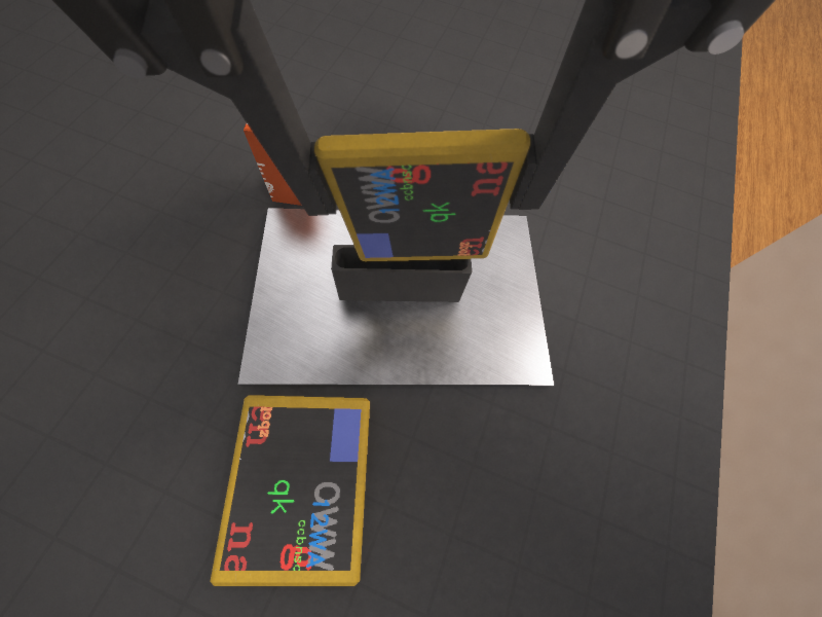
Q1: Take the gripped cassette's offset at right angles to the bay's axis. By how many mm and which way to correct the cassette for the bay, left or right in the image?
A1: 9 mm left
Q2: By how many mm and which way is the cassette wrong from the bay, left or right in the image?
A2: 9 mm right
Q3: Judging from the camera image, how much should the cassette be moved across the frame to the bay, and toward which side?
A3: 9 mm toward the left
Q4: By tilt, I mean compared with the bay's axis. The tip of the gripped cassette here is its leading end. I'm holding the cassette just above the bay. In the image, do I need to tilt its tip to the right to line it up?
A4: No
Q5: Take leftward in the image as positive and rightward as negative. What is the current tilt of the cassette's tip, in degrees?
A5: -4.9°
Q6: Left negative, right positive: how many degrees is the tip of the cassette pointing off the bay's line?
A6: 4.9°
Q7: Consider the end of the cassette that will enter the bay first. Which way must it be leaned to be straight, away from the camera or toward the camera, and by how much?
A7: Toward the camera, 8.3°
